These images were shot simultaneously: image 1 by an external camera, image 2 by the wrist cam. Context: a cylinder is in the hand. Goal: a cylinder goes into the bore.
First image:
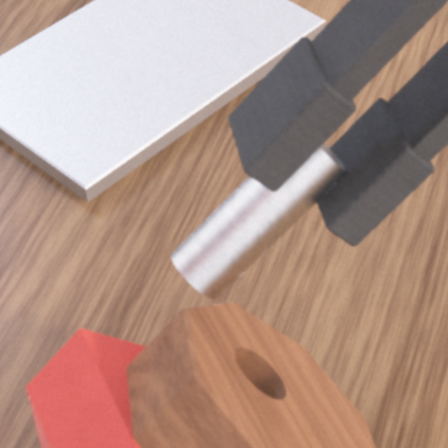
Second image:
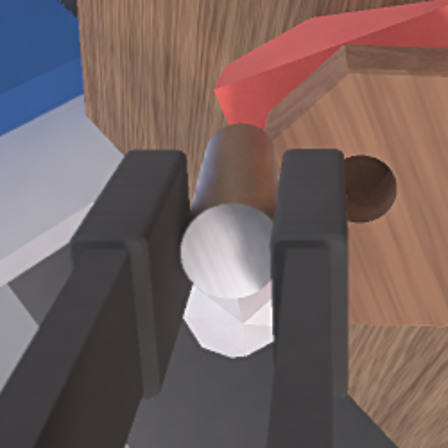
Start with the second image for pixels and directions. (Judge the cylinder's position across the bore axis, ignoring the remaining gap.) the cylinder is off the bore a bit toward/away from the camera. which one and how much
toward, 8.3 mm

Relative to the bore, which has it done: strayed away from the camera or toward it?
toward

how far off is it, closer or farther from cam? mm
closer, 8.3 mm

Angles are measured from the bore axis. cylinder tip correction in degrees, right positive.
5

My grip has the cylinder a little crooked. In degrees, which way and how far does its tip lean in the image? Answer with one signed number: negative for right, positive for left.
5°

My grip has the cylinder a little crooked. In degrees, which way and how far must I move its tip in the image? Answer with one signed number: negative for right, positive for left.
-5°

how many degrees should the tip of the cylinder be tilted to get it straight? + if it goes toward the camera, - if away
+5°

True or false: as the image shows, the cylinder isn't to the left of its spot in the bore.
False

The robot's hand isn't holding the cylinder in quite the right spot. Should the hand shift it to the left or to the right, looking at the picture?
It should shift it to the right.

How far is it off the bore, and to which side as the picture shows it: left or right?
23.4 mm to the left
